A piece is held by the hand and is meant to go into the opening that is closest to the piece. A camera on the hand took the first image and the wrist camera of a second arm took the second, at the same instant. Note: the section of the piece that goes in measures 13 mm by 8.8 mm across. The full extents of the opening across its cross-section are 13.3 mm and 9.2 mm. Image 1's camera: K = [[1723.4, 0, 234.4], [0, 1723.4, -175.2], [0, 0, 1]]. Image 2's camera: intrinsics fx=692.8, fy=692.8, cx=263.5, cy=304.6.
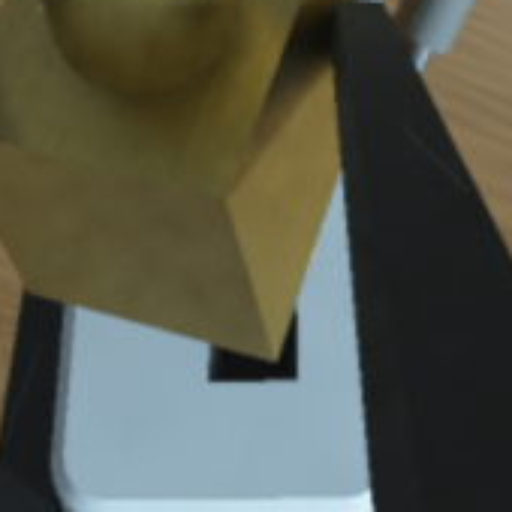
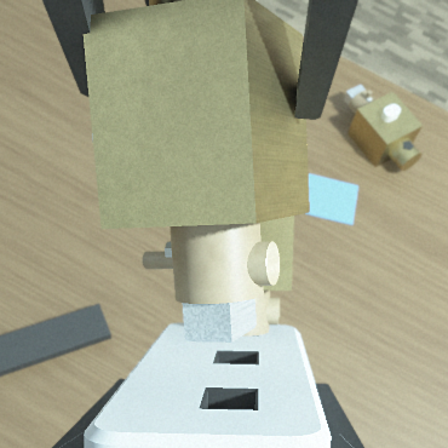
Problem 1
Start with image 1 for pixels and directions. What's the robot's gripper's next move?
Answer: Swing the piece's tail end 5 deg to the right, pivoting on its tip. Turn it 19 deg anticlockwise, as seen from its tail end. Move the piece 2 mm to the right. Then guide it straight in.

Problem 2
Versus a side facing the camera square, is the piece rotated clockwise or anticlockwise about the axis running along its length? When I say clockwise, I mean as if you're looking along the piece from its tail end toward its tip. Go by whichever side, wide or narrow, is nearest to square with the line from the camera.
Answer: clockwise

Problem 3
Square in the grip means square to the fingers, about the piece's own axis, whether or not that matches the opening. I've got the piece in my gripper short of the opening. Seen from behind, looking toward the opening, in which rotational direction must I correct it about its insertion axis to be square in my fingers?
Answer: Counter-clockwise

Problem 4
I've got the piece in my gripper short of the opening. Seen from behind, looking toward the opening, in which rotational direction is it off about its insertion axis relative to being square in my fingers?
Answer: Clockwise

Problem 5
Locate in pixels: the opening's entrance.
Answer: (253, 322)

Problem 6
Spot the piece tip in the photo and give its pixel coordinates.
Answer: (232, 274)

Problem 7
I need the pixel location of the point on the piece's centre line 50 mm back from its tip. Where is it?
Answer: (153, 29)

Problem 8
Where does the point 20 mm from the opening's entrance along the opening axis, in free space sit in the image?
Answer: (243, 239)

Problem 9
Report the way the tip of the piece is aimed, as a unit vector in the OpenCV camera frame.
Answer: [0.14, 0.64, 0.75]

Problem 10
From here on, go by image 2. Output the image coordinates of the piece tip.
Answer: (222, 334)

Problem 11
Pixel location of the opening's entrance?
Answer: (230, 398)

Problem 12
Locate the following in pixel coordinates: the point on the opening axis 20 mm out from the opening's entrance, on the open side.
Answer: (232, 290)

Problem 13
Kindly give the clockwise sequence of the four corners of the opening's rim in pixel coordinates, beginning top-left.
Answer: (208, 388), (255, 389), (255, 409), (202, 407)

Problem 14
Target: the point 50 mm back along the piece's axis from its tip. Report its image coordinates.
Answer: (203, 46)

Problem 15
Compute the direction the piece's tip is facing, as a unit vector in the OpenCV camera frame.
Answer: [0.05, 0.98, 0.17]

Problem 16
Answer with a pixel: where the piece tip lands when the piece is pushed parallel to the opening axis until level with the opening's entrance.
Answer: (221, 397)

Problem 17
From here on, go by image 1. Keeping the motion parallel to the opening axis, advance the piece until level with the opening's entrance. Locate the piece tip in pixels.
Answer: (238, 322)

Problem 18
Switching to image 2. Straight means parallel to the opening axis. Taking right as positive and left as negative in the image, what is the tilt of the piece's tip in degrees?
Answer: 5°

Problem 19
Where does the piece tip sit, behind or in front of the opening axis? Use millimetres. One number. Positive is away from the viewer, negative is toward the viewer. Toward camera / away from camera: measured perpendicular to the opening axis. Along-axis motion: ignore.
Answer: 0
